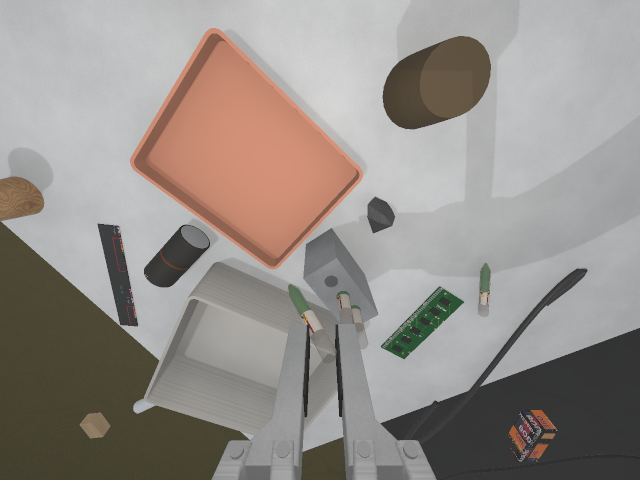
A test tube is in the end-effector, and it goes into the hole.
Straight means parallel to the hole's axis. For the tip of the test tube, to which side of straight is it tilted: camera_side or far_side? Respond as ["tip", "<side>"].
["tip", "camera_side"]

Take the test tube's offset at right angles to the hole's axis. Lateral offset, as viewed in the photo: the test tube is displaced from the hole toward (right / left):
Left

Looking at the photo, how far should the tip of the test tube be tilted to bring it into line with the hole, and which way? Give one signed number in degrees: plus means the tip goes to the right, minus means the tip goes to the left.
26°

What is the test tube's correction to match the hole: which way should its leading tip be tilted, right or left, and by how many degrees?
Right, 26 degrees
